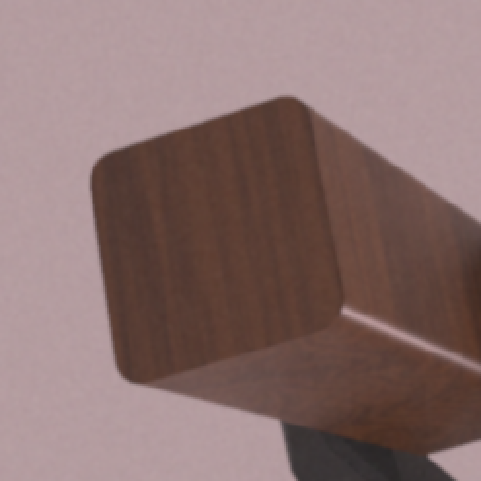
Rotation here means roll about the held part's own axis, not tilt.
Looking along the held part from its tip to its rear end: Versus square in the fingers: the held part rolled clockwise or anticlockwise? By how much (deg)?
clockwise, 13°
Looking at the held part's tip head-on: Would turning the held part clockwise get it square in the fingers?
no
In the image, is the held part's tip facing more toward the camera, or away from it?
toward
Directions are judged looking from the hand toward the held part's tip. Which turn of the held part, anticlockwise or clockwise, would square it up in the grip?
clockwise
